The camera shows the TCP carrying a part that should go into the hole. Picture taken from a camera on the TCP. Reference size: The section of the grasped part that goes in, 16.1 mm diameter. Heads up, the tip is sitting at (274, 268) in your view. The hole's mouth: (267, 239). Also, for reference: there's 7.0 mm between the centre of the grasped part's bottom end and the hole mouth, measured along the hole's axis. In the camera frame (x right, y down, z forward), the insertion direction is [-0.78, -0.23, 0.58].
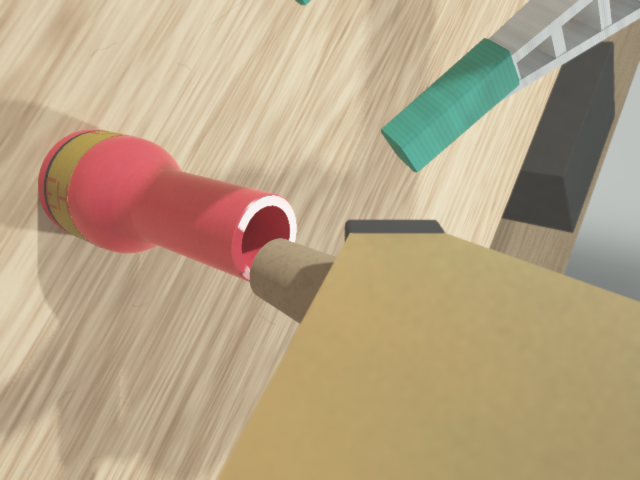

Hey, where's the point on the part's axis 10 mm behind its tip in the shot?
(305, 284)

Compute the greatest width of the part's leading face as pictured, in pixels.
63 px

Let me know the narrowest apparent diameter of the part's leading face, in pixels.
43 px

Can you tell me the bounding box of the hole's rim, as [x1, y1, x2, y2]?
[241, 205, 290, 272]

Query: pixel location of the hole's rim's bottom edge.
(255, 272)

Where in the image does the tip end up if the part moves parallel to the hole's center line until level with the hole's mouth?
(252, 260)

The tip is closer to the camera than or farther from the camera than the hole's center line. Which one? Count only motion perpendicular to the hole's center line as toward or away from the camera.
Closer

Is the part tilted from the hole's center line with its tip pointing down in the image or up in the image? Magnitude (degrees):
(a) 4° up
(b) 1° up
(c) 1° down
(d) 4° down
a

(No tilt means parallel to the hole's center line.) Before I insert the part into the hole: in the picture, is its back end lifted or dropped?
Dropped

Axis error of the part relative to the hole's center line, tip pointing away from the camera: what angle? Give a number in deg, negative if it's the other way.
3

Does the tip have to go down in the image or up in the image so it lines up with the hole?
Up

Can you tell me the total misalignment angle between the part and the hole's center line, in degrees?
6°
